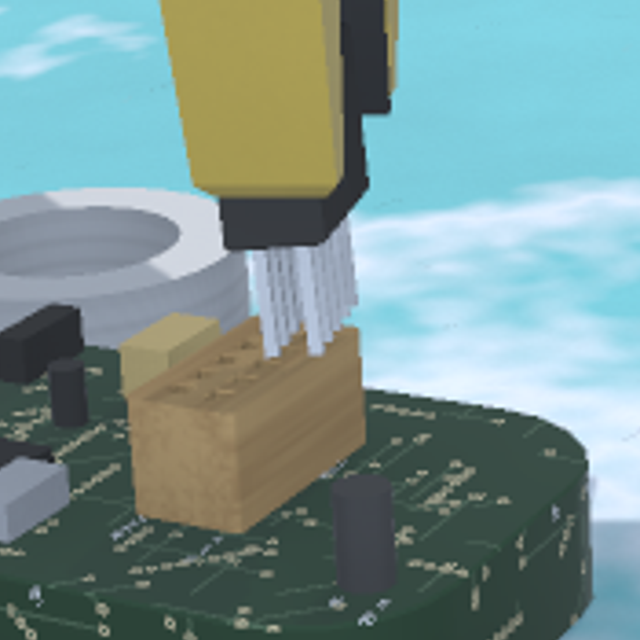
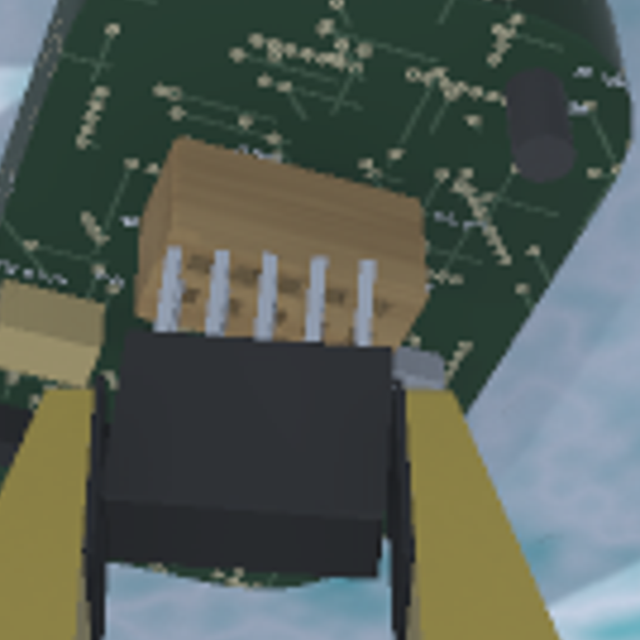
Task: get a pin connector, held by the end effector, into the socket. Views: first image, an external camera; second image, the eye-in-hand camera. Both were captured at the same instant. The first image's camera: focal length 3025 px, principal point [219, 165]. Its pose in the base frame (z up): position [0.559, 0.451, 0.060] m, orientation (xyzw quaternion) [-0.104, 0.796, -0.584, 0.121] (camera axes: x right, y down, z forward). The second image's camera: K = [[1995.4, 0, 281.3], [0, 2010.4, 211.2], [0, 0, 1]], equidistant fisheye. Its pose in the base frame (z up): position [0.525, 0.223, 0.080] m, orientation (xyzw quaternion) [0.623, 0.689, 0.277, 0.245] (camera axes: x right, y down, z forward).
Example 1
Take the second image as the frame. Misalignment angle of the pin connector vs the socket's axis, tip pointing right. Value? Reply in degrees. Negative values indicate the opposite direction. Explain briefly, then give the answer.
Tip at [270, 274]
20 mm back along its center line: [246, 503]
If it were straight, that would be at [271, 490]
The difference has a component of 26.1 px left
At about 15.03 px/mm, that's 26.1 / 15.03 = 1.7 mm
Its back end leans asin(1.7 / 20) = 5° that way, so its tip points right
Final answer: 5
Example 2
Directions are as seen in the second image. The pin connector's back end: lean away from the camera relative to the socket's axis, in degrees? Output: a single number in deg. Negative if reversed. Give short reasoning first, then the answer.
Tip at [270, 274]
20 mm back along its center line: [246, 503]
If it were straight, that would be at [271, 490]
The difference has a component of 14.2 px away from the camera
At about 9.38 px/mm, that's 14.2 / 9.38 = 1.5 mm
Its back end leans asin(1.5 / 20) = 4° that way, so its tip points toward the camera
Final answer: 4
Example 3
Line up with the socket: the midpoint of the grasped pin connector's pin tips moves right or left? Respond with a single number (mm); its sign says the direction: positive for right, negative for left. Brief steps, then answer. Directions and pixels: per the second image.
Tip at [270, 274], socket at [281, 303]
Gap along the axis ≈ 2.4 mm
Pushed straight in, it lands at [270, 251]
Its miss has a component of 10.5 px left
Scale that way ≈ 13.34 px/mm
Offset = 10.5 / 13.34 = 0.8 mm
Final answer: 0.8
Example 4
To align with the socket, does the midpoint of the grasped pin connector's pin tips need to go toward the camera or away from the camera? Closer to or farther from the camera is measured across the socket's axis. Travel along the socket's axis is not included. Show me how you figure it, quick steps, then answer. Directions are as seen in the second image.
The second image: tip at [270, 274], socket at [281, 303]
The first image: tip at [313, 330], socket at [245, 361]
Let g be the gap along the axis, d the offset away from the second image's camera, and s the offset to the right in the second image
s ≈ -0.8 mm
In the second image it looks -2.1 mm out along the axis: 0.72 g + 0.69 d = -2.1
In the first image it looks 5.6 mm across the axis (right is positive): -0.98 d - 0.22 s = 5.6
Solving: g = 2.4 mm, d = -5.5 mm
Final answer: away
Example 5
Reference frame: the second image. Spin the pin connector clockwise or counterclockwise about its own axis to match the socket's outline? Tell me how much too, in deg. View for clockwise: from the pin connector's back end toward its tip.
clockwise, 19°
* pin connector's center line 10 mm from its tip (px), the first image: [298, 207]
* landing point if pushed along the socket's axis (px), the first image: [315, 358]
